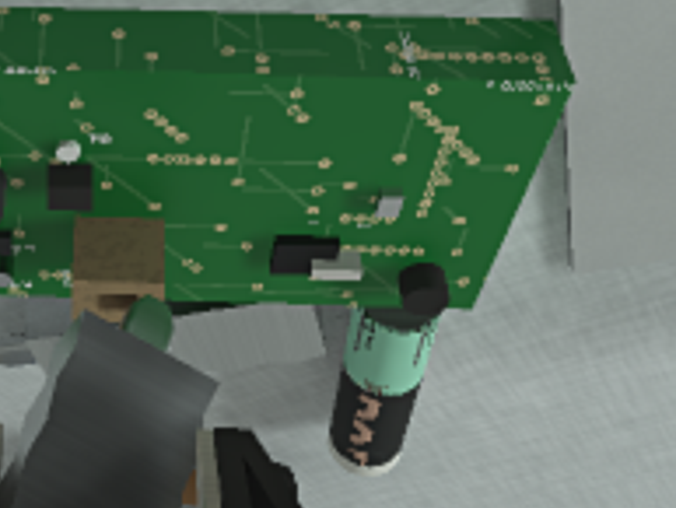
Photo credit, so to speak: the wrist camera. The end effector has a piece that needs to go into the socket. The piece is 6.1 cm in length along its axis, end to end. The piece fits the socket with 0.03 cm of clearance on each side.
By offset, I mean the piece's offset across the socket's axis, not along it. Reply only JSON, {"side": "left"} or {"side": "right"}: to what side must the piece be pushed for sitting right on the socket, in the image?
{"side": "left"}
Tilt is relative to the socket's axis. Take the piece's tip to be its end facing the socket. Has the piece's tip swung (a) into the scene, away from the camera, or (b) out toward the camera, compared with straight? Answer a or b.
a
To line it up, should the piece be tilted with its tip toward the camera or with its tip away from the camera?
Tilt it 6° with its tip toward the camera.
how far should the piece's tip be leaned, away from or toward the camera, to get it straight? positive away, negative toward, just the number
-6°
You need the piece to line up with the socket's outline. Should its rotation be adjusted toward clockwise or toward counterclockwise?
It should be adjusted toward counterclockwise.
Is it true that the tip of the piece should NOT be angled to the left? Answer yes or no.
no
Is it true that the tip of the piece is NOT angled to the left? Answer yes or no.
yes
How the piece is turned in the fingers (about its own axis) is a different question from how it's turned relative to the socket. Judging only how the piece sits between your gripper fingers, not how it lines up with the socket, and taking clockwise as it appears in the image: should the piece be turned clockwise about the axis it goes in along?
No
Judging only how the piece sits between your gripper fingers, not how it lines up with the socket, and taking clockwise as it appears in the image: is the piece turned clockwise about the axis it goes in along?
Yes
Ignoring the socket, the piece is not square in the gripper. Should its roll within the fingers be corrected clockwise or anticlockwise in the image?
Anticlockwise
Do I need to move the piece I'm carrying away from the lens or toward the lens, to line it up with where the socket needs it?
I need to move it away from the lens.
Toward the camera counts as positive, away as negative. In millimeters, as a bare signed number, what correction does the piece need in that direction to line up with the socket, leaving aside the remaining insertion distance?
-10
